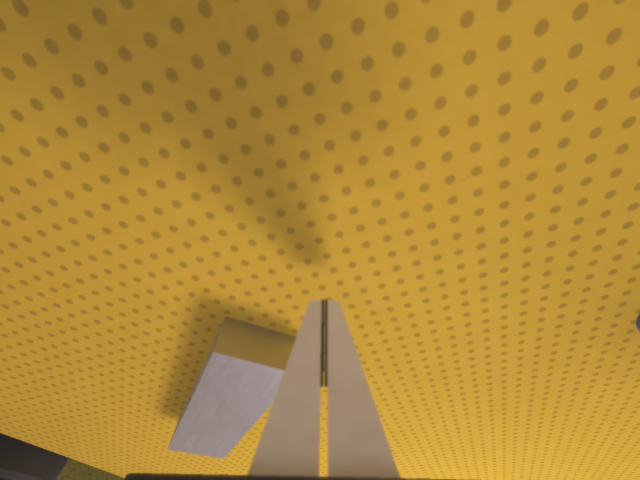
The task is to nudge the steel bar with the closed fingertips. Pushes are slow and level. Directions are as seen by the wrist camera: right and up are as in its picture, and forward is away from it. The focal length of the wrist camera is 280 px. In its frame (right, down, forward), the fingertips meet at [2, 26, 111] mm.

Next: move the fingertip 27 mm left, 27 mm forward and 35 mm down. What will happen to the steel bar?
It slides along with almost no turn.

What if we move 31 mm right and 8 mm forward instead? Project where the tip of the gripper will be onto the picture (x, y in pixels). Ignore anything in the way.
[395, 300]
